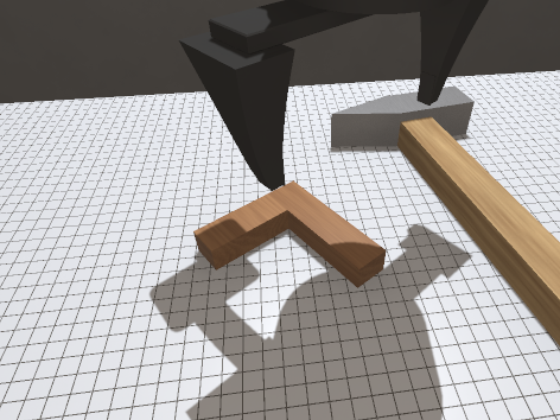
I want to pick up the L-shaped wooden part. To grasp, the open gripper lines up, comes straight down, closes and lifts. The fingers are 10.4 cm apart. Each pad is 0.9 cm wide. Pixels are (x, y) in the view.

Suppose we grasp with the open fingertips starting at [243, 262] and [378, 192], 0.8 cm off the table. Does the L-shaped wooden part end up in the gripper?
Yes
